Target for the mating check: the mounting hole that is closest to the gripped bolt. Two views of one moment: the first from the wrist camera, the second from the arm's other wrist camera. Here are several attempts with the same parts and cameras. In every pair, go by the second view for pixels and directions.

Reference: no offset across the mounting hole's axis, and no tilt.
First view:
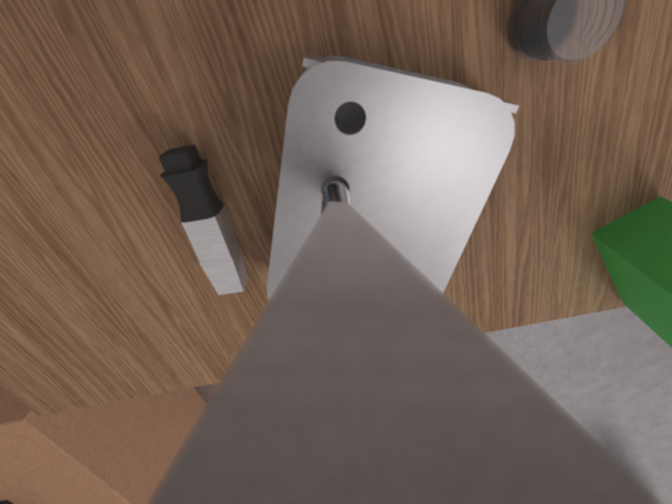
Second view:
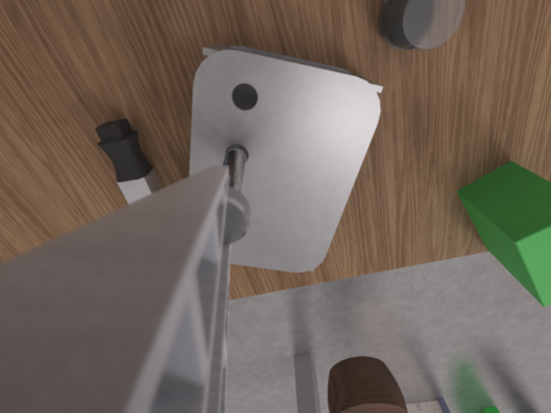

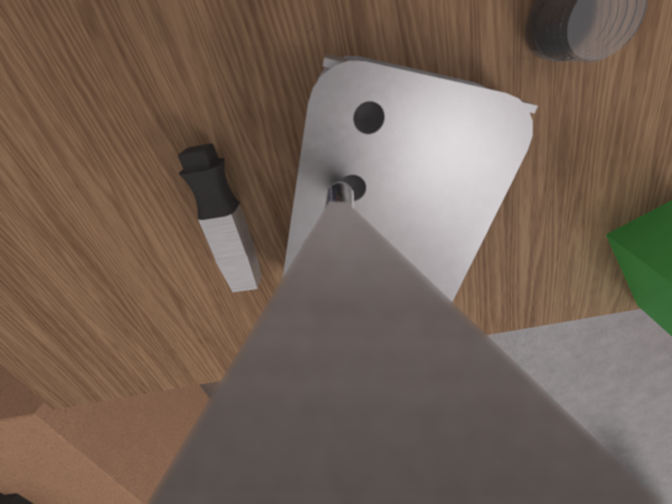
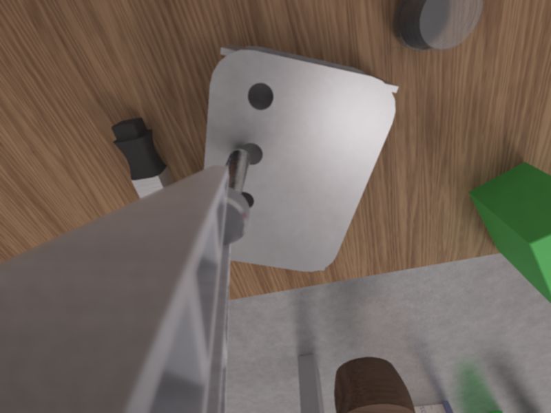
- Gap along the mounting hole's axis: 6 mm

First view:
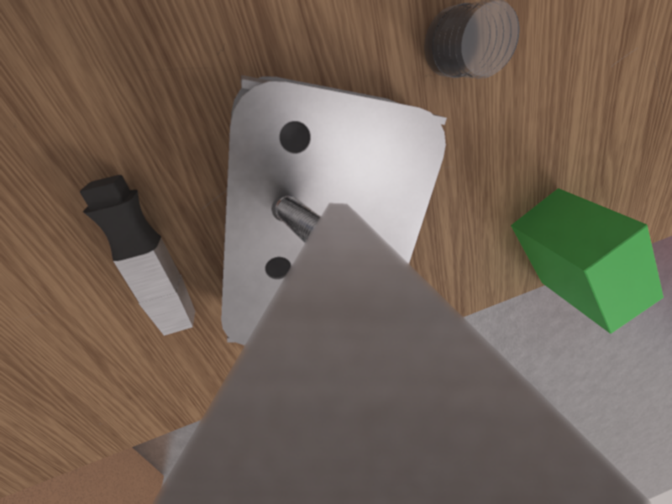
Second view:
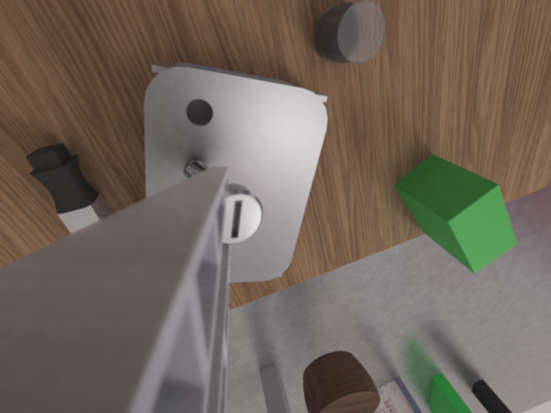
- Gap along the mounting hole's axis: 3 mm
